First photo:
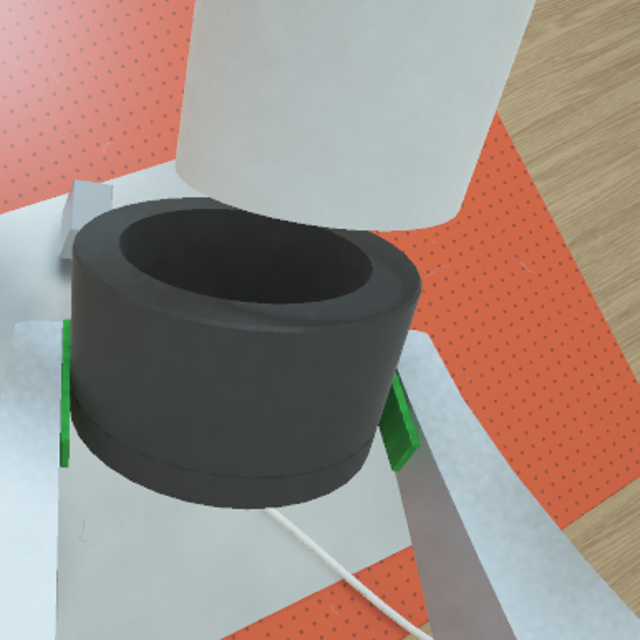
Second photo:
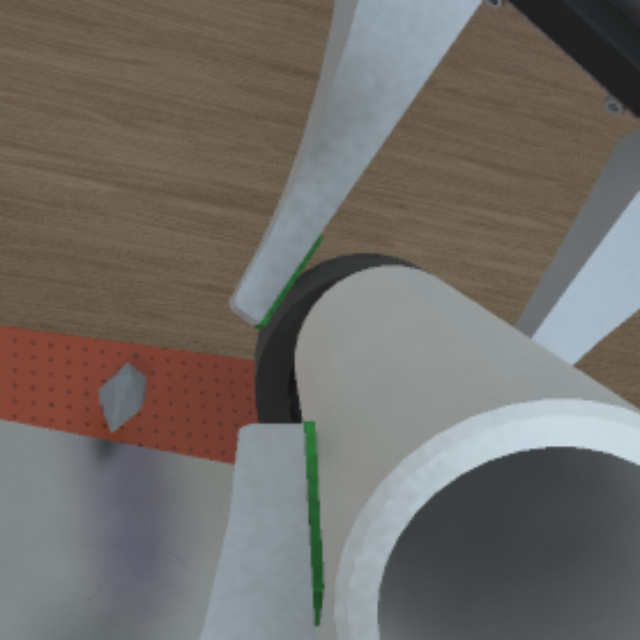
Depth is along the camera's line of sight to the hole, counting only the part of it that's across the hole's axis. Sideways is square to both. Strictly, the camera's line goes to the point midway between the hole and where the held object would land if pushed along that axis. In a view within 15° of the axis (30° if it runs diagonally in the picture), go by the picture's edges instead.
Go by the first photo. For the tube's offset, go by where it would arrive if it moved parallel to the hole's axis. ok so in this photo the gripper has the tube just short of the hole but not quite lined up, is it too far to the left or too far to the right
too far to the right
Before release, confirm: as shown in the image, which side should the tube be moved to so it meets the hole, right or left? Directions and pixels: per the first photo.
Left
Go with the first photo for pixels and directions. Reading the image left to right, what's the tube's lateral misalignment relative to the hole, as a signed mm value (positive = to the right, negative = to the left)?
+6.2 mm
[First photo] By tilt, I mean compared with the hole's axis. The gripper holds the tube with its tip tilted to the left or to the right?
The tip is tilted to the left.
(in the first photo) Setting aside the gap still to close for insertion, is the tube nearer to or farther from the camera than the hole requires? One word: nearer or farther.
nearer
